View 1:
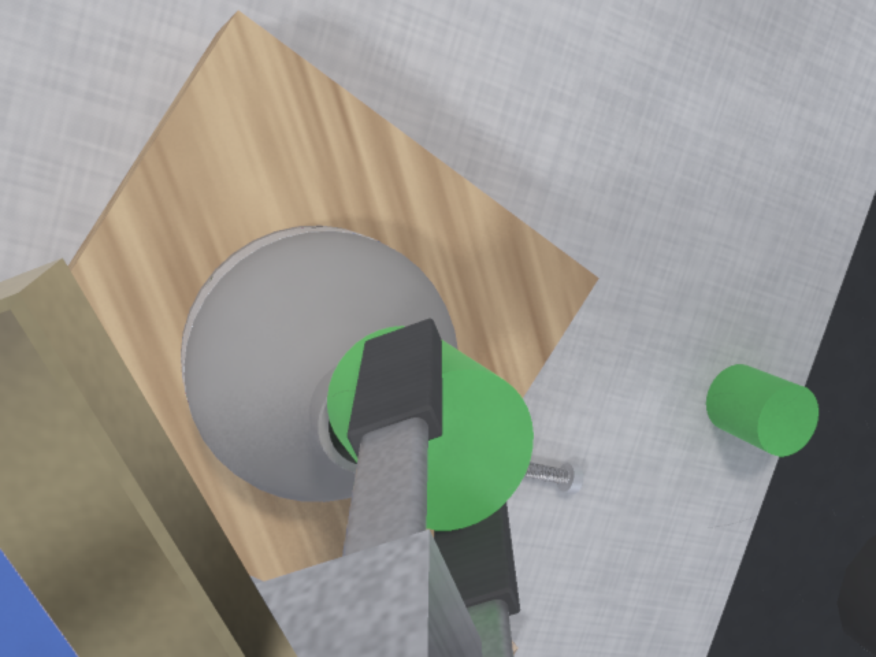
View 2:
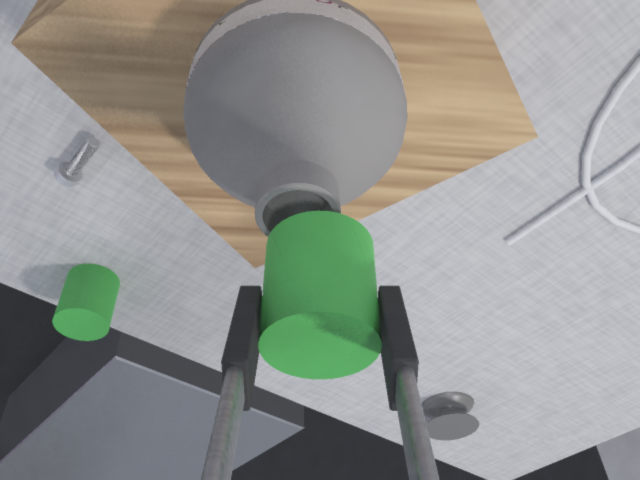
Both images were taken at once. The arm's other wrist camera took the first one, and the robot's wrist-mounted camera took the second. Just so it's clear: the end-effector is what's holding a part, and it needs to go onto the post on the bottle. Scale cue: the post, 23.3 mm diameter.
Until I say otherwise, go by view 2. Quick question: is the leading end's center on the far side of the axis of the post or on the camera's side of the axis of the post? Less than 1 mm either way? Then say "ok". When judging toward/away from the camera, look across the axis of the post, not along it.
far side

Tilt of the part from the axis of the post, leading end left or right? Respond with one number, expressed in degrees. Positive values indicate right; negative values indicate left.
2

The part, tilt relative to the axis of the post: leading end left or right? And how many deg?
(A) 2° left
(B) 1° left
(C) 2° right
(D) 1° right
C

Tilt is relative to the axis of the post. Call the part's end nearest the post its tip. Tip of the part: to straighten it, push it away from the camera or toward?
Away

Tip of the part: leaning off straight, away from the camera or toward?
Toward
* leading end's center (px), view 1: (396, 395)
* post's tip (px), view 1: (373, 422)
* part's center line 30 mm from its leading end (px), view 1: (454, 448)
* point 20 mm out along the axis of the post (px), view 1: (401, 456)
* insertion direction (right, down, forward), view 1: [-0.34, -0.21, 0.92]
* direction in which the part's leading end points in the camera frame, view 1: [-0.38, -0.23, 0.90]
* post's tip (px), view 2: (298, 216)
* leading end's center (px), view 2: (319, 248)
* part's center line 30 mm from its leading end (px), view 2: (319, 342)
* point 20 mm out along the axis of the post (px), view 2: (299, 273)
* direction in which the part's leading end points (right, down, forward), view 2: [0.00, -0.74, 0.68]
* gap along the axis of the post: 6.1 mm
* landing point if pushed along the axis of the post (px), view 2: (319, 232)
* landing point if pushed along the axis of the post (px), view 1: (387, 386)

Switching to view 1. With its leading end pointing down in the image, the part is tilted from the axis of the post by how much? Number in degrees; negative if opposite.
-1

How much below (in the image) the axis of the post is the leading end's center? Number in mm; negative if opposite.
-7.6
